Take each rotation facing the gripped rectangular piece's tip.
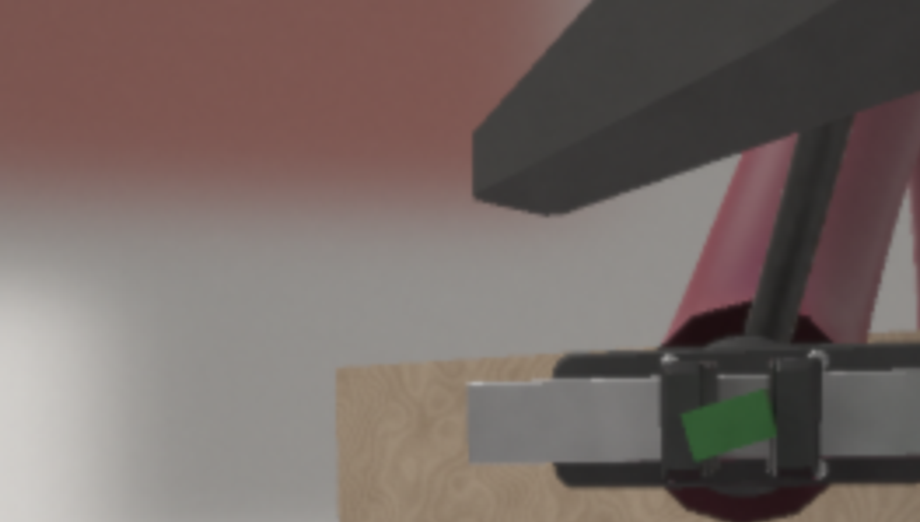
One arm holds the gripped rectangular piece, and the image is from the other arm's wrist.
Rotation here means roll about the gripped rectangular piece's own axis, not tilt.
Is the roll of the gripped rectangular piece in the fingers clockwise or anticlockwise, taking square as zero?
anticlockwise

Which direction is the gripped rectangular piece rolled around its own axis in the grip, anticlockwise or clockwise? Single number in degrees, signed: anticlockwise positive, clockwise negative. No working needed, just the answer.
+16
